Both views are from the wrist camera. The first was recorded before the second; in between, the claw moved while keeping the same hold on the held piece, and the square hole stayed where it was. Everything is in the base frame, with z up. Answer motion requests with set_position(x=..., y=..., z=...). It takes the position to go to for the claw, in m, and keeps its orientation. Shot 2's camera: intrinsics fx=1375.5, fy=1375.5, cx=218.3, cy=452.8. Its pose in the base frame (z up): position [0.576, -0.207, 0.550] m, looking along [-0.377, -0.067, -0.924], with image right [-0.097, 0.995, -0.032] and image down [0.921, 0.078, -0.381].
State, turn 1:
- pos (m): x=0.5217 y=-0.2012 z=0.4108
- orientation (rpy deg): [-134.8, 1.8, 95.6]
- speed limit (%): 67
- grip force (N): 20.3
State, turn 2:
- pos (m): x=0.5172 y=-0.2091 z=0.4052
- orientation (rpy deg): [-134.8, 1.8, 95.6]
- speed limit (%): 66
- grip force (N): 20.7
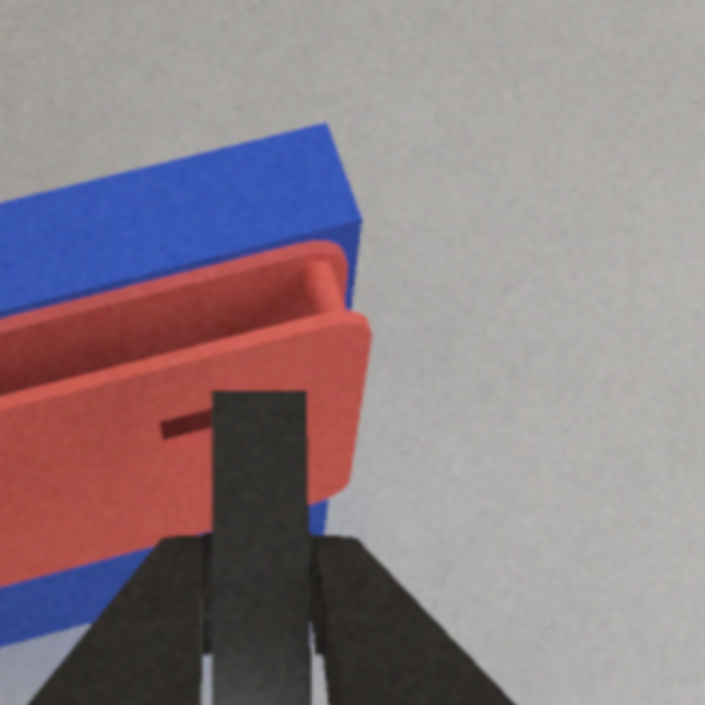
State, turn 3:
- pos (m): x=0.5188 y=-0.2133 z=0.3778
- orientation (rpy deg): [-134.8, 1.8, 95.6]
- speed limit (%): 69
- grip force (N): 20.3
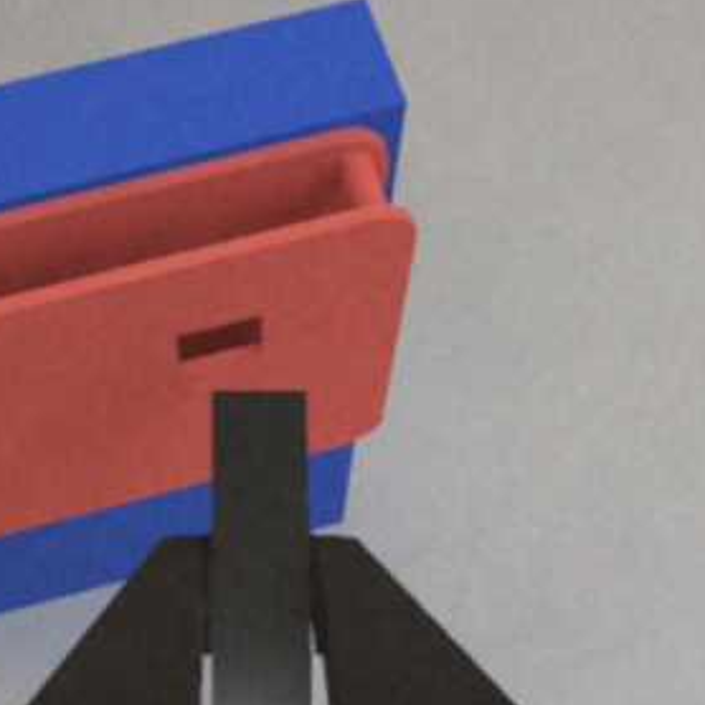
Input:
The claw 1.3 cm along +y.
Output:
set_position(x=0.5188, y=-0.2003, z=0.3778)

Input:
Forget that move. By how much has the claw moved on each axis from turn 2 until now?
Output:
x=0.0016 y=-0.0042 z=-0.0274
